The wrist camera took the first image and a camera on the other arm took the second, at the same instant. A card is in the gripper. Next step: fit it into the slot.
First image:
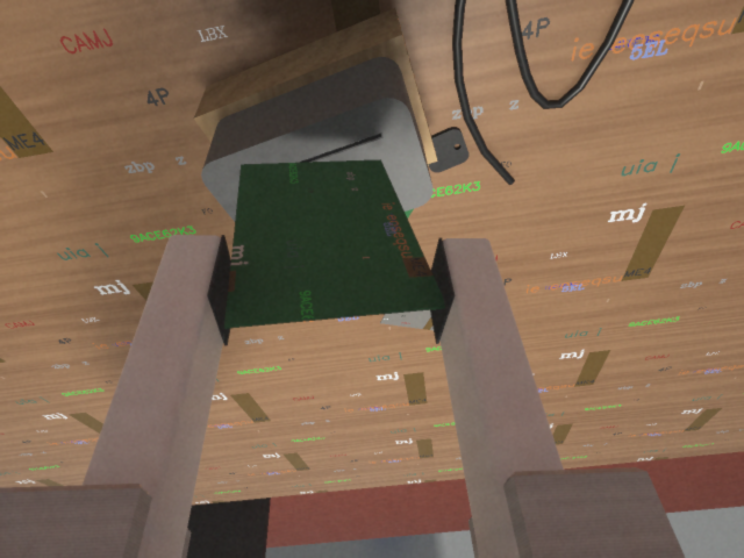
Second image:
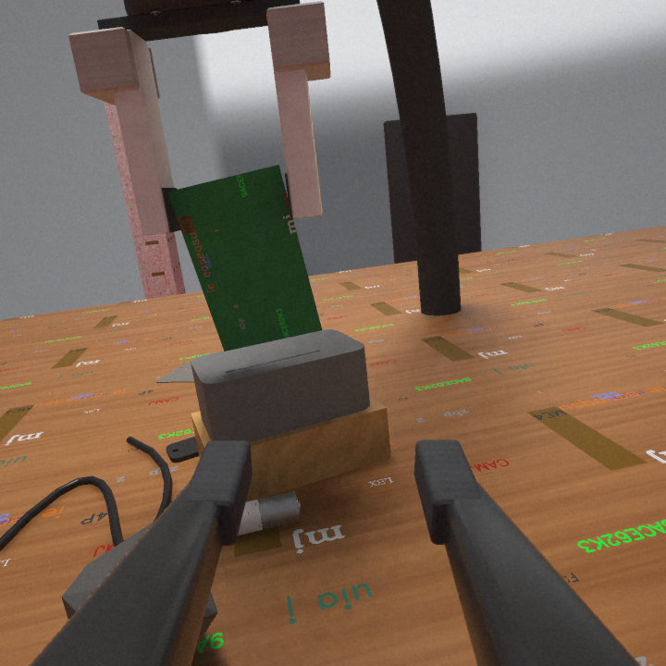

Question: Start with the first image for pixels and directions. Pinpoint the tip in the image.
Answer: [312, 162]

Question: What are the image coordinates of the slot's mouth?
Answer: [319, 157]

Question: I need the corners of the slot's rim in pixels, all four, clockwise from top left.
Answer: [263, 175], [379, 134], [380, 137], [264, 178]

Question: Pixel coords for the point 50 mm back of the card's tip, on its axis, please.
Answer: [325, 234]

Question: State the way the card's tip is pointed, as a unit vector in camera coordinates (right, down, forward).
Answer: [-0.17, -0.64, 0.75]

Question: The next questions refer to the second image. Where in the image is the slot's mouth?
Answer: [273, 361]

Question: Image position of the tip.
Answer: [272, 340]

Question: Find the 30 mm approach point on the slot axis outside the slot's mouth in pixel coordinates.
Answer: [265, 308]

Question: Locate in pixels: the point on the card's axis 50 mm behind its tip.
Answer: [245, 251]

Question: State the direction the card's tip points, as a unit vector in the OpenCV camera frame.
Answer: [0.22, 0.88, 0.41]

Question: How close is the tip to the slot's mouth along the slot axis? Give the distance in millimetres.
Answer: 13.4 mm

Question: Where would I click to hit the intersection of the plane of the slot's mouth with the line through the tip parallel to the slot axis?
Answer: [276, 364]

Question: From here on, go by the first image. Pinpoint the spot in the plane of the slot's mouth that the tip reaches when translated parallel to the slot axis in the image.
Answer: [313, 143]

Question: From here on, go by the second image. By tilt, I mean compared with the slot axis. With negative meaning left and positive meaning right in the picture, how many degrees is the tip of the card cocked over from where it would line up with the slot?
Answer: 8°

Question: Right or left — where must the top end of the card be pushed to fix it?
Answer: It must be pushed to the right.

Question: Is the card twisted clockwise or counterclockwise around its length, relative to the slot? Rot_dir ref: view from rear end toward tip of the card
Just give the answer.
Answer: Clockwise

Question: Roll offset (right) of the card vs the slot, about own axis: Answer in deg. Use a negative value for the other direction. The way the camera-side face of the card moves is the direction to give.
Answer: -23

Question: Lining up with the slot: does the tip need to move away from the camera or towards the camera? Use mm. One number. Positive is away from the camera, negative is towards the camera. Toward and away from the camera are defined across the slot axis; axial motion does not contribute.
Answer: 6.6

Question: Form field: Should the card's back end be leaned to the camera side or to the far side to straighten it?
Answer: The back end should be leaned 8° to the far side.

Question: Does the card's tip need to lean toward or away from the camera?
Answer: It needs to lean toward the camera.

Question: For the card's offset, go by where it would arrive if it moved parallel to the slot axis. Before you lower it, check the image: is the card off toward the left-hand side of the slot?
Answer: No

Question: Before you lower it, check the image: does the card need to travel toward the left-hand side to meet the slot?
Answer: Yes
